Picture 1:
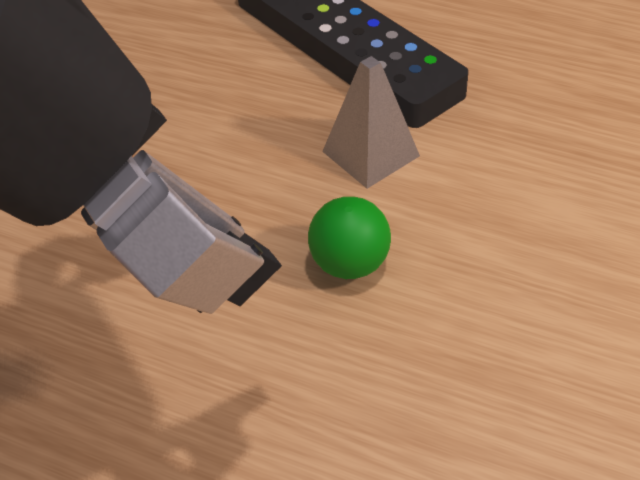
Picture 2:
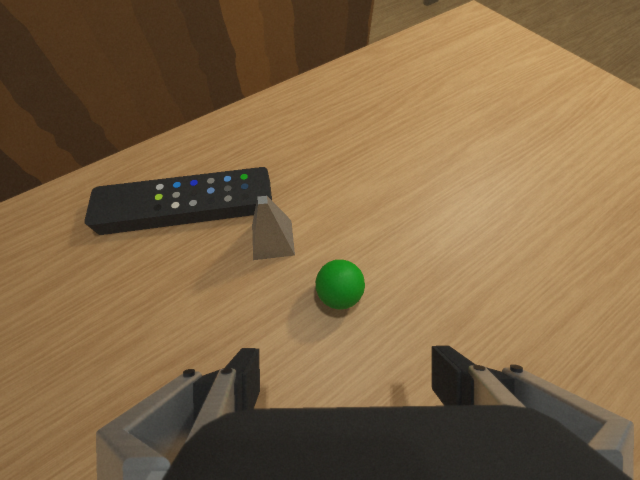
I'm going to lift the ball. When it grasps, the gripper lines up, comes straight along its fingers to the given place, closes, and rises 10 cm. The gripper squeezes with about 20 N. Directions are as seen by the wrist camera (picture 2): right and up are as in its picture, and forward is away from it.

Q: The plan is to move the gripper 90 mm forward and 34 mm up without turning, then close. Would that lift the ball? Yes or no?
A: Yes

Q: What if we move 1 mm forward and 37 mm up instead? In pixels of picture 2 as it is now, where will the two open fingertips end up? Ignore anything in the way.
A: (260, 297) and (430, 295)

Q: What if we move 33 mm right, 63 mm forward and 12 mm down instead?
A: (323, 349) and (446, 347)

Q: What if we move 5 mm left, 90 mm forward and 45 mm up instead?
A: (275, 266) and (385, 265)
